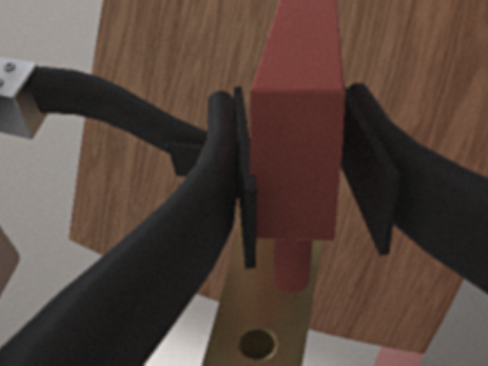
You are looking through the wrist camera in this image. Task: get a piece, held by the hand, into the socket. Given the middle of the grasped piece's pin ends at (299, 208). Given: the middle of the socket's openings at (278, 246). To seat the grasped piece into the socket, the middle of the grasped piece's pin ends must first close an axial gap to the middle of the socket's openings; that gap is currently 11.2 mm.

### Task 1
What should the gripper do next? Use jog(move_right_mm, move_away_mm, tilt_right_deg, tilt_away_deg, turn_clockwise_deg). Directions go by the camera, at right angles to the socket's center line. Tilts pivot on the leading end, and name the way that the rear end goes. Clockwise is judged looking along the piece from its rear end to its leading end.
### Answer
jog(-2.1, -3.7, 10, -22, 2)
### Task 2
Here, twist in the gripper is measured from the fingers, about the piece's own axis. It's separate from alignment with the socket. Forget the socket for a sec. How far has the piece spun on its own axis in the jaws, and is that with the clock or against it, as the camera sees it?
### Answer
11 degrees with the clock
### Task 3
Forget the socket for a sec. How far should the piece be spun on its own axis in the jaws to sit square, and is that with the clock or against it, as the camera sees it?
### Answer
11 degrees against the clock
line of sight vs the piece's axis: 55°
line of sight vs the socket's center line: 29°
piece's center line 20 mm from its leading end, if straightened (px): (316, 150)
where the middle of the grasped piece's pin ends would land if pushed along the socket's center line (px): (291, 234)
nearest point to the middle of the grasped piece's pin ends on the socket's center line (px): (285, 220)
